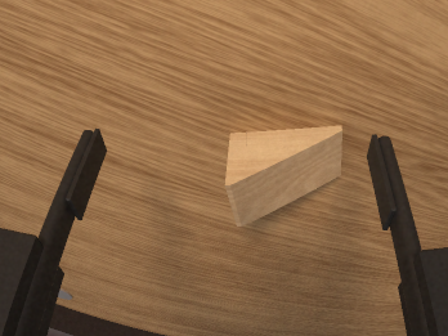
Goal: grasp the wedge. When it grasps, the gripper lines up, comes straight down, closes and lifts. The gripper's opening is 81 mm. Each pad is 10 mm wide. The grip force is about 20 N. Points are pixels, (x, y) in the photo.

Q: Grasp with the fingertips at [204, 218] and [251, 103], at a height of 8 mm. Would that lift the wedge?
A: No.
